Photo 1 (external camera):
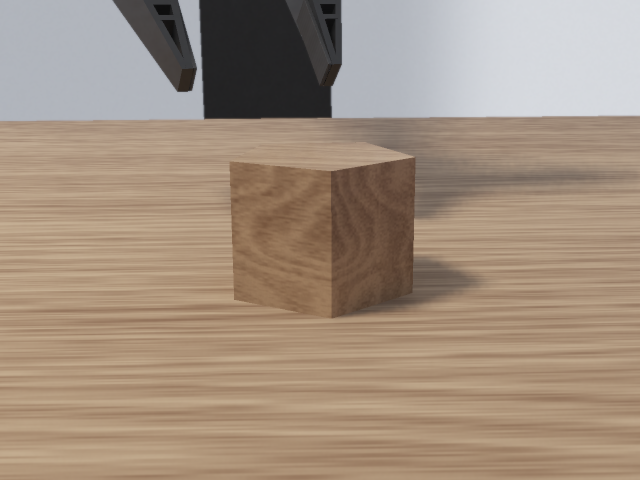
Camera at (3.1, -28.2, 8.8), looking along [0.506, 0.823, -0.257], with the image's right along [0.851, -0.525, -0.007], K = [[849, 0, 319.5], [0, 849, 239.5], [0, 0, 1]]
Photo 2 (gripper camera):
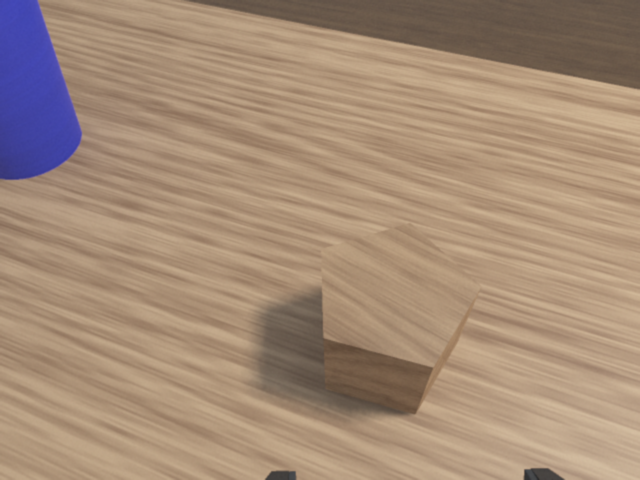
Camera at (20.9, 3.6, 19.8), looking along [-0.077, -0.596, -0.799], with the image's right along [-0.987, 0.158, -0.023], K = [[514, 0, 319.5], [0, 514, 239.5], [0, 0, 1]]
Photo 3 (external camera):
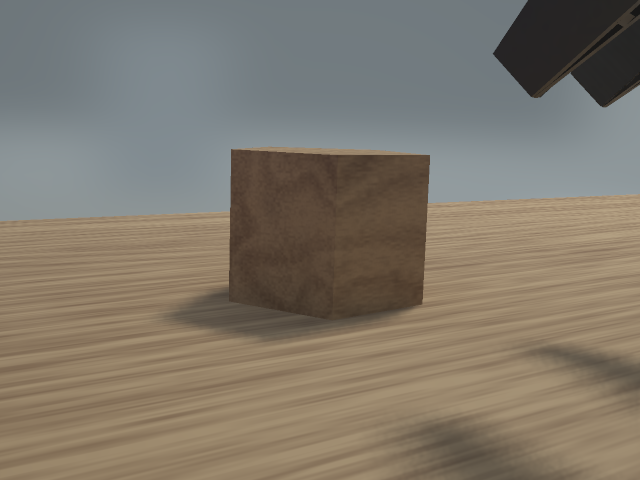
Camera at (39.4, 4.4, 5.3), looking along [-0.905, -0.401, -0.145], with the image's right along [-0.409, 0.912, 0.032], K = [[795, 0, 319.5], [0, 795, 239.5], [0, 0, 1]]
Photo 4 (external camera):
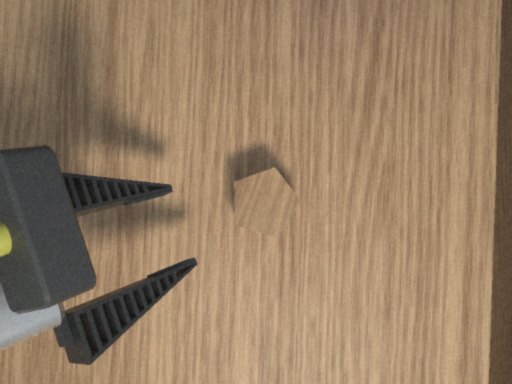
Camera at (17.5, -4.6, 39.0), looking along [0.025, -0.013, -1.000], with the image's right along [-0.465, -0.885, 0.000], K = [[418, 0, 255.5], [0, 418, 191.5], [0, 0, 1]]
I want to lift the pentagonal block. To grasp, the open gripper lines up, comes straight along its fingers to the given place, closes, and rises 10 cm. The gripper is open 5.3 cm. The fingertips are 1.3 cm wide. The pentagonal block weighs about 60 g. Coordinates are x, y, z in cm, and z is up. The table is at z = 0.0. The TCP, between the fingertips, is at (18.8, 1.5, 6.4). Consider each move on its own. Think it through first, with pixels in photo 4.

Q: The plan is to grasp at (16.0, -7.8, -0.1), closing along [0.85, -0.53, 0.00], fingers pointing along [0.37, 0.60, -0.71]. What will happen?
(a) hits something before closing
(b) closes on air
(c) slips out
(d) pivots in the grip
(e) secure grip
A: Open fingertips: (292, 230) and (296, 173)
Their height above the table: -0.1 cm
Way in: a finger hits the table at (302, 235).
Answer: a

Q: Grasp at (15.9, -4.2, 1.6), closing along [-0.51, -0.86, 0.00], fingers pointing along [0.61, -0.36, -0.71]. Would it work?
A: Open fingertips: (231, 219) and (290, 223)
Their height above the table: 1.6 cm
Way in: clear.
The fingers overlap it by 2.2 cm from their tips.
Width at the pads: 4.4 cm
Once gripped, the pads press on it about 20° from head-on.
Weight: about 60 g
Center of mass: (264, 202)
The pads can hold that.
Answer: Yes

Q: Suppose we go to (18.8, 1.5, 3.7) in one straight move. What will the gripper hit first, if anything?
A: Path of the gripper's tip: (179, 225) to (185, 224)
Height above the table: 6.4 cm to 3.7 cm
Nothing is in the way.
Answer: Nothing

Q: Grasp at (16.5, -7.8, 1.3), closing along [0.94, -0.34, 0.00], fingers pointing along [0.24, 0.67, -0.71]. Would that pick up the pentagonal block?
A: Open fingertips: (288, 168) and (297, 226)
Their height above the table: 1.3 cm
Way in: clear.
The fingers overlap it by 1.0 cm from their tips.
They meet a corner or a slope.
That's too steep for friction to hold.
Answer: No.

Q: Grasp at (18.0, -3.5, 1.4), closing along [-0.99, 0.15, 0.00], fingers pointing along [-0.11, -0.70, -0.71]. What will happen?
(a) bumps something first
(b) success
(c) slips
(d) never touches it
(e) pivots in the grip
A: Open fingertips: (233, 177) and (252, 232)
Their height above the table: 1.4 cm
Way in: clear.
The fingers overlap it by 2.0 cm from their tips.
Width at the pads: 4.3 cm
Once gripped, the pads press on it about 20° from head-on.
Weight: about 60 g
Center of mass: (264, 202)
The pads can hold that.
Answer: b

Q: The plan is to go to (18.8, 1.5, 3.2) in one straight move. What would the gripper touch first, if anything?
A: Path of the gripper's tip: (179, 225) to (186, 223)
Height above the table: 6.4 cm to 3.2 cm
Nothing is in the way.
Answer: Nothing
